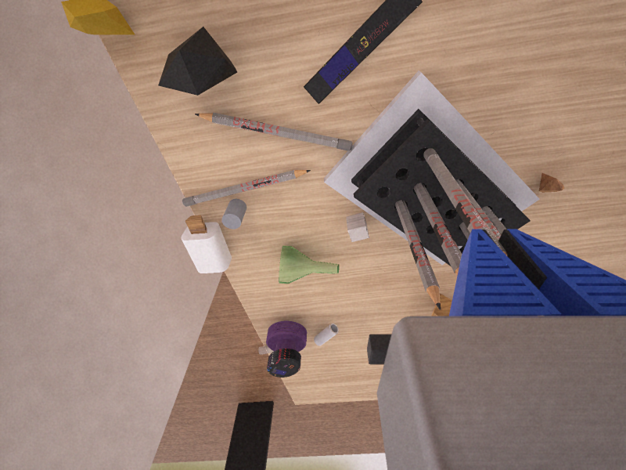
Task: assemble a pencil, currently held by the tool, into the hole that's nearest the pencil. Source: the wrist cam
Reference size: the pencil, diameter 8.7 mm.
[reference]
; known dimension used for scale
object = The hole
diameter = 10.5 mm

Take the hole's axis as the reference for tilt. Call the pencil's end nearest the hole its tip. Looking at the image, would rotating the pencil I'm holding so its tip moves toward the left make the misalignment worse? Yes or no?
No
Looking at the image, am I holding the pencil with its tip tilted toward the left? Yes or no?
No
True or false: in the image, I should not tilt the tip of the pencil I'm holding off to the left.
False
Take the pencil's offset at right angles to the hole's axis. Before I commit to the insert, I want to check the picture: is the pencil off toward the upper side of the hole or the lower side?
It's off toward the upper side in the picture.
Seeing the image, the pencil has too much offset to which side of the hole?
The right
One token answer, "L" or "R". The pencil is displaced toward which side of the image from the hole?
R
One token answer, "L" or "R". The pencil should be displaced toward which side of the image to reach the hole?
L
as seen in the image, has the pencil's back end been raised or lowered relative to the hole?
it's been raised.
